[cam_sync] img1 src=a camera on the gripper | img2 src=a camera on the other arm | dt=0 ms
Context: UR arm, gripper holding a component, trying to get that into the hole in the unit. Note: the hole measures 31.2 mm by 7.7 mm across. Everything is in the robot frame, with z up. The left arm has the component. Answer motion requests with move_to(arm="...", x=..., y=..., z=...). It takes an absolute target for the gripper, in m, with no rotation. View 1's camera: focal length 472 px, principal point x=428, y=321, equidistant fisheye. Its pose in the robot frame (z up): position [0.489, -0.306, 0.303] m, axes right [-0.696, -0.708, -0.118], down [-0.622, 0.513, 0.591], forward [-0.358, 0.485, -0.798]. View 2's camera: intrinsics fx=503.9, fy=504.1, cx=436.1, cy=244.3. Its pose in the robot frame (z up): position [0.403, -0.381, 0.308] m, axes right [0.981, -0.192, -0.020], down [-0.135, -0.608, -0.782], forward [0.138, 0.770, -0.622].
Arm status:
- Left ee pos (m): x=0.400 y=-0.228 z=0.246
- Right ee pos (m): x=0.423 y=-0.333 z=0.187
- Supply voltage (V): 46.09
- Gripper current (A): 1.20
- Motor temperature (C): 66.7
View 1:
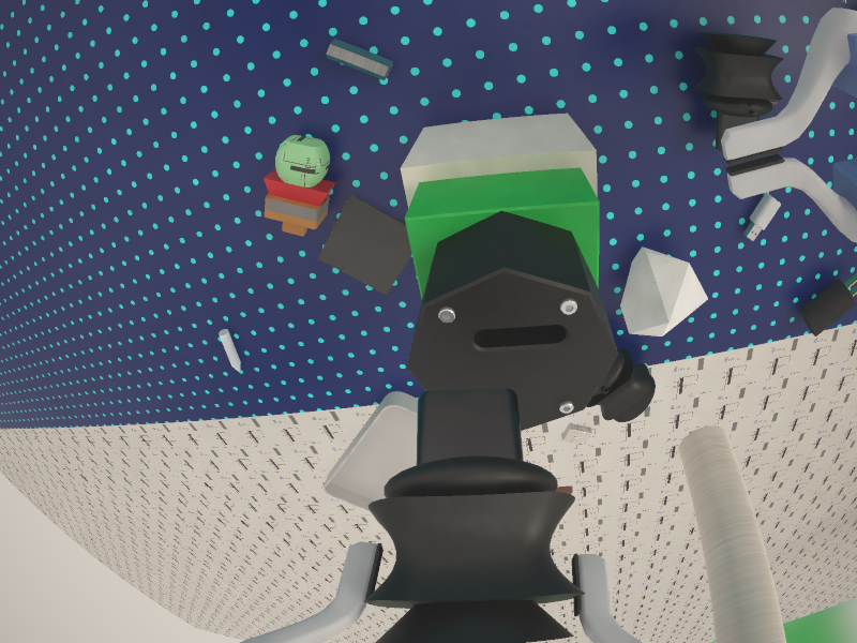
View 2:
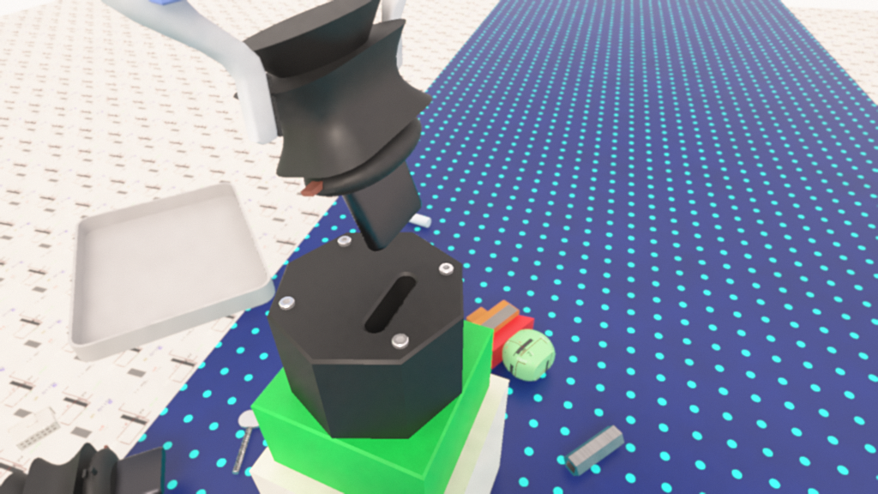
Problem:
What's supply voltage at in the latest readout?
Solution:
46.09 V
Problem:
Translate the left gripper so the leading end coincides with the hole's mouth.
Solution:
move_to(arm="left", x=0.394, y=-0.245, z=0.226)
